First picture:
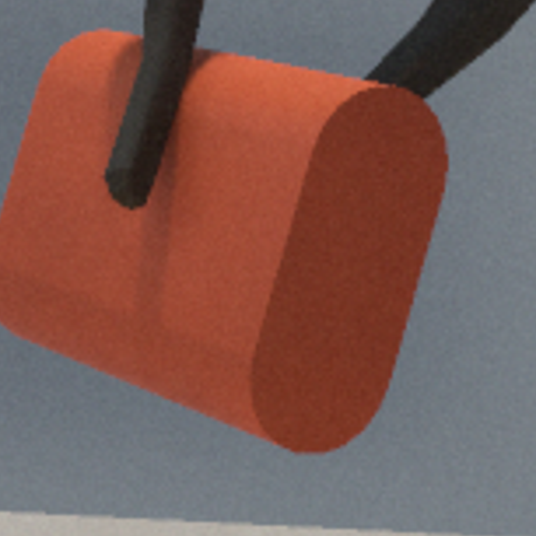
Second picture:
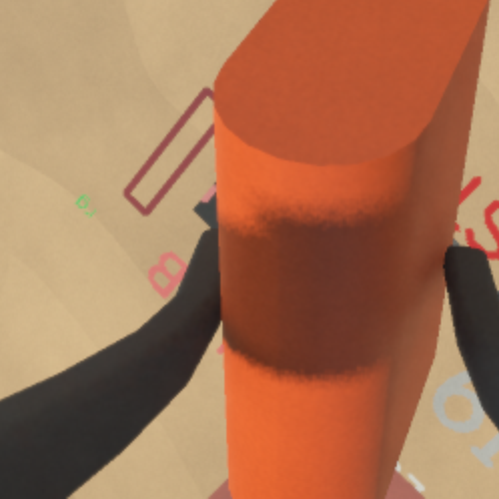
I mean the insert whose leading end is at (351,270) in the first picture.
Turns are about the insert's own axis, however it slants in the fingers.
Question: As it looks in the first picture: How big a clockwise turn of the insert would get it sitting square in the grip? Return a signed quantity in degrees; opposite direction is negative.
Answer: 18
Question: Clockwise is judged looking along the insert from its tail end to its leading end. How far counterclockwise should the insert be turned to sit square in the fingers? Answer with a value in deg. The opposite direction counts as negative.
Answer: 18
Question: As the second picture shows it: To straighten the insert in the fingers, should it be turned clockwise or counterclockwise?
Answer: Counterclockwise
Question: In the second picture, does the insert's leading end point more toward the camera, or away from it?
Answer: Away
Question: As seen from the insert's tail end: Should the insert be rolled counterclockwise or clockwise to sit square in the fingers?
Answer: Counterclockwise
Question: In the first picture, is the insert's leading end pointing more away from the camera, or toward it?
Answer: Toward
